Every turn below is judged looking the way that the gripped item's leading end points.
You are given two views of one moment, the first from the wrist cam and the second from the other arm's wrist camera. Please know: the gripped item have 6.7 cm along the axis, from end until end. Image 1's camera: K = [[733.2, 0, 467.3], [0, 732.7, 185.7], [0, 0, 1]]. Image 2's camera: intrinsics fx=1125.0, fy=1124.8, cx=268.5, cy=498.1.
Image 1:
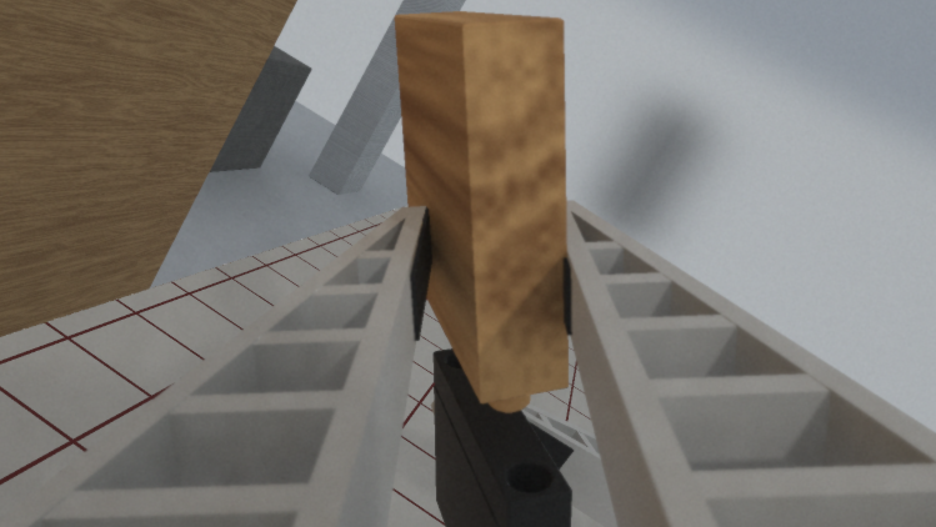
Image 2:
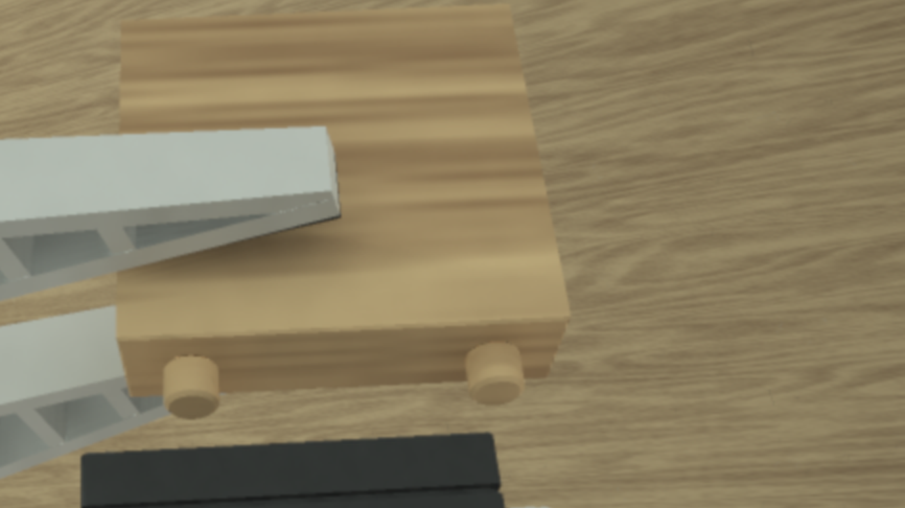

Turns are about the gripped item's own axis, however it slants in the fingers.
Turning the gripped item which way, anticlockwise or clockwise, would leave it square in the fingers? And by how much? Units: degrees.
clockwise, 15 deg
